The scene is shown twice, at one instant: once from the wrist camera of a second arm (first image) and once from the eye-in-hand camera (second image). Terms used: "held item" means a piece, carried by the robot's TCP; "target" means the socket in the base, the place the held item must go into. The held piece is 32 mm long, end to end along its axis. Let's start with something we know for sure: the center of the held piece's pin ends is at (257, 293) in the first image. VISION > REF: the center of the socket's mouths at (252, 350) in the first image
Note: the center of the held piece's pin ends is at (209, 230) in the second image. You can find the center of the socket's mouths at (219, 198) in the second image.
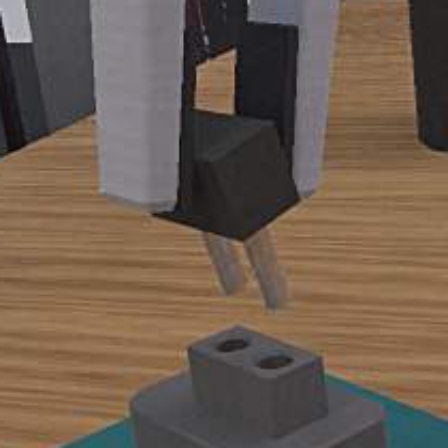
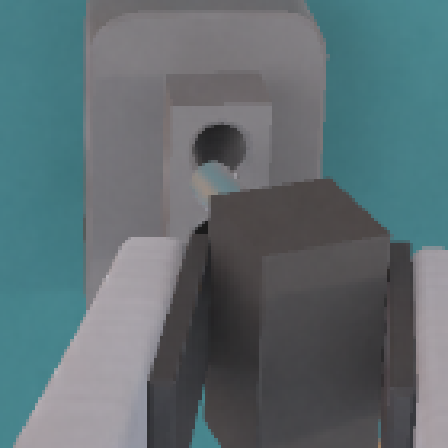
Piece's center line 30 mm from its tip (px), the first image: (197, 139)
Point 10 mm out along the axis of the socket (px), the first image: (245, 297)
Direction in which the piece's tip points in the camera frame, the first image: [0.29, 0.82, 0.50]
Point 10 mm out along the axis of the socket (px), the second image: (227, 234)
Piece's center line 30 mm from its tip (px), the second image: (317, 359)
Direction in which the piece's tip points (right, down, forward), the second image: [-0.48, -0.26, 0.84]
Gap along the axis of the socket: 10 mm
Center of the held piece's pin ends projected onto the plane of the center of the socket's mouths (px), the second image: (201, 193)
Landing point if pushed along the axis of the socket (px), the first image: (264, 347)

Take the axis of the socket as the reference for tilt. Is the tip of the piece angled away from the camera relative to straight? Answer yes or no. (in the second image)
no

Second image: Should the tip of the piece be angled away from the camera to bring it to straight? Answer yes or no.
yes

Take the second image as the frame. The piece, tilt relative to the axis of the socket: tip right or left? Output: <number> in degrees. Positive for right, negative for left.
-14.2

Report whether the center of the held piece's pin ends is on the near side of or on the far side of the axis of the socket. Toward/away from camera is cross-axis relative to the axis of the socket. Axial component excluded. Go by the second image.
Near side

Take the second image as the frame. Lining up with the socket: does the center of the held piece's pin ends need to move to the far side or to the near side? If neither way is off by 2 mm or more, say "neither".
neither

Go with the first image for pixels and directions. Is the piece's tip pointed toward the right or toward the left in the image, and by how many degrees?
Toward the right, 11.9°

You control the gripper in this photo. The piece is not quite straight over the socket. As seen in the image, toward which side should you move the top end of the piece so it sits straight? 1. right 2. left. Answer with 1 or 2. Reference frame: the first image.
1

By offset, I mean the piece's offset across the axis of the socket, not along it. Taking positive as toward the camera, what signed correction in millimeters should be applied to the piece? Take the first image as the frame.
+1 mm

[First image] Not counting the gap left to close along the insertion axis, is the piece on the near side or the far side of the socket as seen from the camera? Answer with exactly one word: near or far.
far

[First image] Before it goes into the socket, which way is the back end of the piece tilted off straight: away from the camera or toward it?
The back end is tilted 8.5° toward the camera.

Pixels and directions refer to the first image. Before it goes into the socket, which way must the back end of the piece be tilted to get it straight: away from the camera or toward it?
The back end must be tilted 8.5° away from the camera.
